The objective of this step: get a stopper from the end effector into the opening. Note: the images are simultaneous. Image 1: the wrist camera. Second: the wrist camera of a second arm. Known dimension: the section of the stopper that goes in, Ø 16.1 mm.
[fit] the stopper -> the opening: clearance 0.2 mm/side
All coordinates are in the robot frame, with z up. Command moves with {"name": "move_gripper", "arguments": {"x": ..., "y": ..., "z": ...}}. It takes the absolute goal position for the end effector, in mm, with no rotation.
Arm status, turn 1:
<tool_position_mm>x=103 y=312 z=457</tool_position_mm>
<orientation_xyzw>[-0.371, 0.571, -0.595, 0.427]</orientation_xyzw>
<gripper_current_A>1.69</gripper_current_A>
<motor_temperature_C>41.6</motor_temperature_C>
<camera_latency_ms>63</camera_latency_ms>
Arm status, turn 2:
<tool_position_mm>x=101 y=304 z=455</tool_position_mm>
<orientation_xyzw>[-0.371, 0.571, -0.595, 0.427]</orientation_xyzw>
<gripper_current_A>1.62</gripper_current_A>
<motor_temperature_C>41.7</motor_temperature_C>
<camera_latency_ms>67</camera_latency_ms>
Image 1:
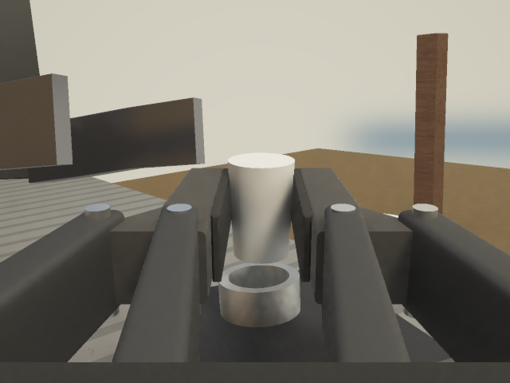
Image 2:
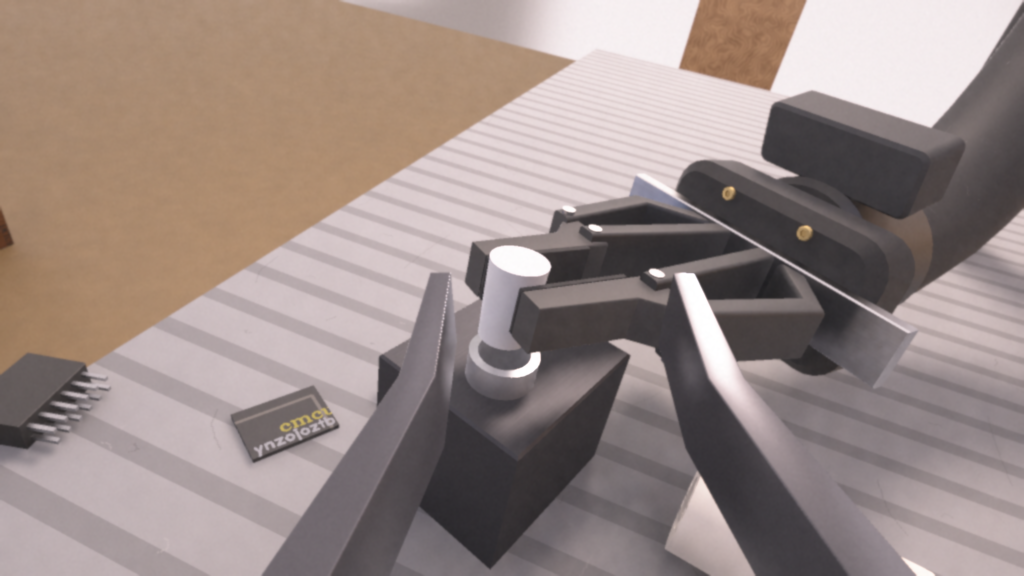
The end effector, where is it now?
x=101 y=304 z=455
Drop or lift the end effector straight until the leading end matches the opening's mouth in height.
{"name": "move_gripper", "arguments": {"x": 101, "y": 304, "z": 449}}
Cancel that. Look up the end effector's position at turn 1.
x=103 y=312 z=457
